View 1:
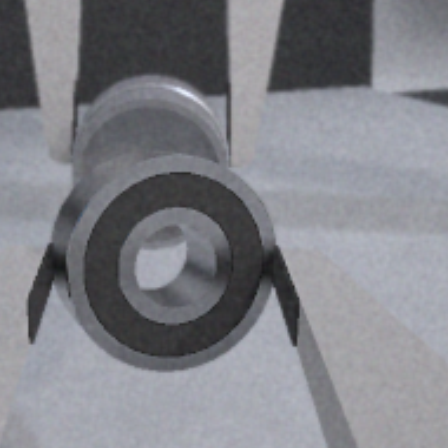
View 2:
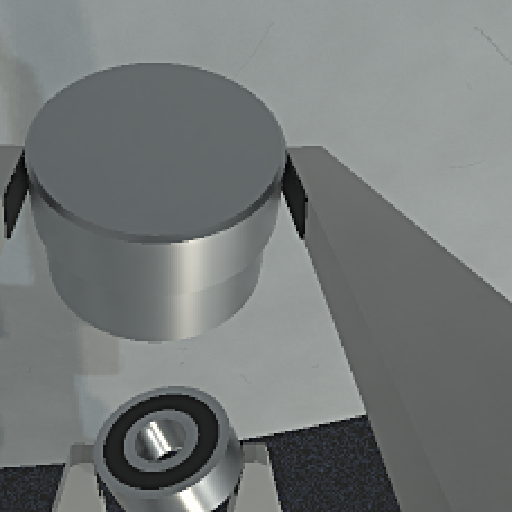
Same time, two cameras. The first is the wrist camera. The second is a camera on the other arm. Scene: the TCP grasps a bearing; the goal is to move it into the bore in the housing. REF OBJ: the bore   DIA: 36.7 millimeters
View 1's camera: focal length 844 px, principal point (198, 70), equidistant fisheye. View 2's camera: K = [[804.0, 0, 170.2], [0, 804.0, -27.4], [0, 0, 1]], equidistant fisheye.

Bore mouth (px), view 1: (149, 176)
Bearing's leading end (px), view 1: (150, 251)
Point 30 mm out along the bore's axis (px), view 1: (147, 211)
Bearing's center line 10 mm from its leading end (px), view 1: (168, 261)
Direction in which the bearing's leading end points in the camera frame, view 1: [-0.35, 0.03, 0.94]
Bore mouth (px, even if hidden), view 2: (155, 253)
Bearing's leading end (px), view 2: (160, 440)
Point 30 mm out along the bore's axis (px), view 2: (154, 337)
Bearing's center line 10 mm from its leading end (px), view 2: (172, 460)
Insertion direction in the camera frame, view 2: [0.01, -0.86, -0.52]
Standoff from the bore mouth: 71 mm
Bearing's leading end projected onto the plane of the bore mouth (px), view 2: (162, 278)
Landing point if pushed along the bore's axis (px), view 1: (155, 154)
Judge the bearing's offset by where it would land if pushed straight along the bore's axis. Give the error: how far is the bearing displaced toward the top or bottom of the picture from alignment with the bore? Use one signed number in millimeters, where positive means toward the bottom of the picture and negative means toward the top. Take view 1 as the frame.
-6 mm
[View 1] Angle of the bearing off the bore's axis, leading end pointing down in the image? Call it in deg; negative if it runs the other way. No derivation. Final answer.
10
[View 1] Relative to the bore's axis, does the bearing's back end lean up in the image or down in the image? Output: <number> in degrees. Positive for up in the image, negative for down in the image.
10
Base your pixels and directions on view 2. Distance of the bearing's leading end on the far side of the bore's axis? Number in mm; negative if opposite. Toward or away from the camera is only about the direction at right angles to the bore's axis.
-6
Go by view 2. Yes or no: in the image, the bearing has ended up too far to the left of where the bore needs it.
No
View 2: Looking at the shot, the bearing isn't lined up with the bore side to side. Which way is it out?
Right
